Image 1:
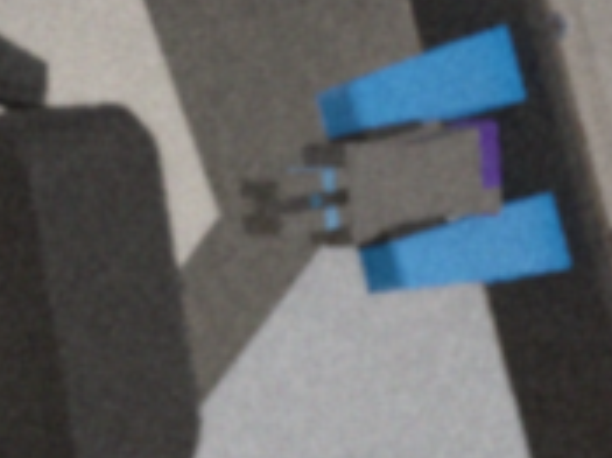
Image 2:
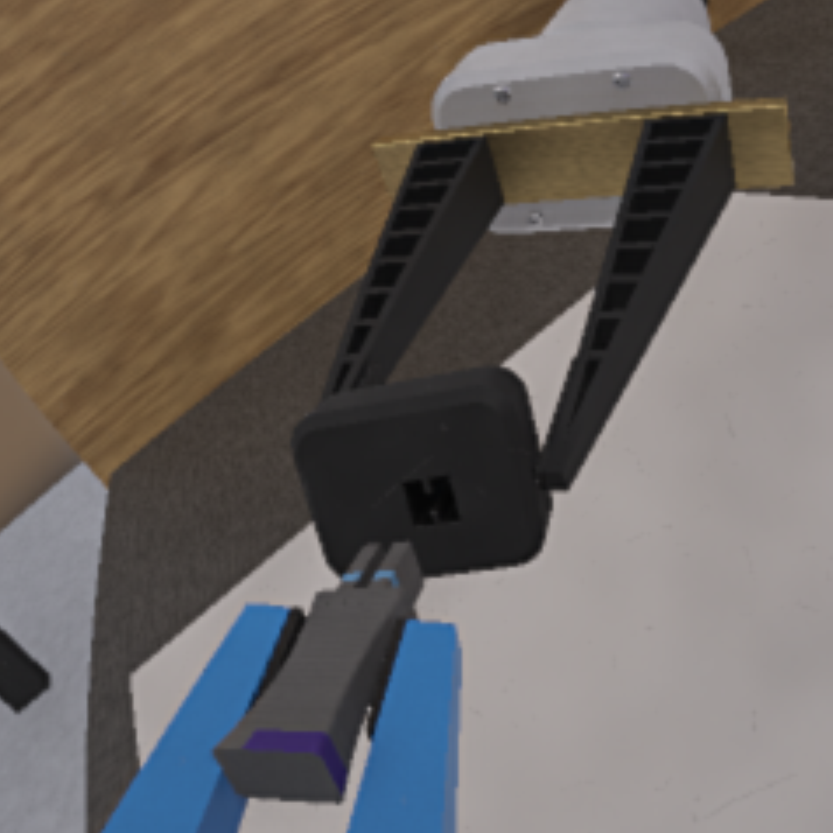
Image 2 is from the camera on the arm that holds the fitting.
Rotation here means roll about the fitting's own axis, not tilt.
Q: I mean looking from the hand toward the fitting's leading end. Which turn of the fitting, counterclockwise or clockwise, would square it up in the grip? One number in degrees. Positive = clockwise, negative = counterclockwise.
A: +12

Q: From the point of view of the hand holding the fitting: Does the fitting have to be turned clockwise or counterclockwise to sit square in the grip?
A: Clockwise

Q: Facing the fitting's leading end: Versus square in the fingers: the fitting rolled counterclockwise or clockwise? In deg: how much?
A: Clockwise, 12 deg
